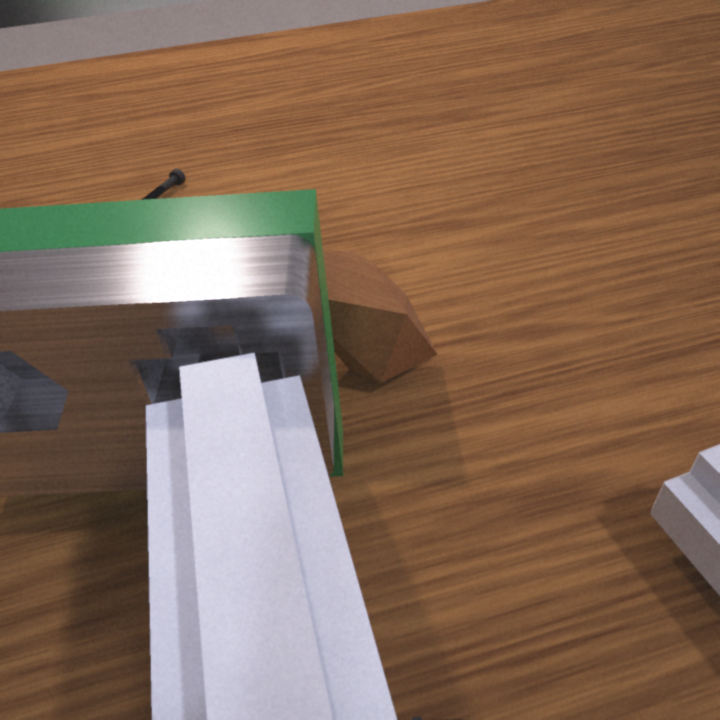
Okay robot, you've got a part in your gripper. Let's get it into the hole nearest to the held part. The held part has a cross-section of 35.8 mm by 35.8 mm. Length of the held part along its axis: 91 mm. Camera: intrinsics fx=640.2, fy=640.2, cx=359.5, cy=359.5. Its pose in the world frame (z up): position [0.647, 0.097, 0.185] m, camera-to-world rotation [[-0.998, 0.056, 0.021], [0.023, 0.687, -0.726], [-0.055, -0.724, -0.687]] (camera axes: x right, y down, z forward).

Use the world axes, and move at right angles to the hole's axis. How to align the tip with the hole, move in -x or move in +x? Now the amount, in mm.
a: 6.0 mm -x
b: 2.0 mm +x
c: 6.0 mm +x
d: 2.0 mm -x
c

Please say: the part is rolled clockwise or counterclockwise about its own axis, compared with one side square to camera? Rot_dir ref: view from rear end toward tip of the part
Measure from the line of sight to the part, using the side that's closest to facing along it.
Counterclockwise

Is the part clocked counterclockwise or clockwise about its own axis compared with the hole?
Clockwise

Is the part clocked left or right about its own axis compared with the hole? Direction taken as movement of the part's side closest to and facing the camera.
Right

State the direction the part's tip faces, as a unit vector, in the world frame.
[0.23, -0.97, -0.02]

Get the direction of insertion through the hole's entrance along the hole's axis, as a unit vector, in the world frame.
[0.00, -1.00, 0.00]

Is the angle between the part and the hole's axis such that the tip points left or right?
Left

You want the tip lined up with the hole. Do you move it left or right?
Left

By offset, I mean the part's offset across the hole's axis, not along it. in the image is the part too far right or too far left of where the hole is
too far right

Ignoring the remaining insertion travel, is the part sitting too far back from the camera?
No.

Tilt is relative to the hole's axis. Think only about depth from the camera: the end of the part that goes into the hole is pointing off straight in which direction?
Away from the camera

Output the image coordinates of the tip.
(229, 411)

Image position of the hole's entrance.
(212, 383)

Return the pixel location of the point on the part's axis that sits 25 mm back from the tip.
(242, 493)

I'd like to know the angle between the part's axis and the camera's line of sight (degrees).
45

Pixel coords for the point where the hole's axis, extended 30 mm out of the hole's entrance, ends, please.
(193, 478)

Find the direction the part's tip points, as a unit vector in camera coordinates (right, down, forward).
[-0.25, -0.64, 0.72]

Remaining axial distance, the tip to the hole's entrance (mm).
11.1 mm

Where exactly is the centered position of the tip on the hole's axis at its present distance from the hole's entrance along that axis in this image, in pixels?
(205, 415)

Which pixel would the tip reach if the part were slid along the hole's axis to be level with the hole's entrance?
(235, 379)
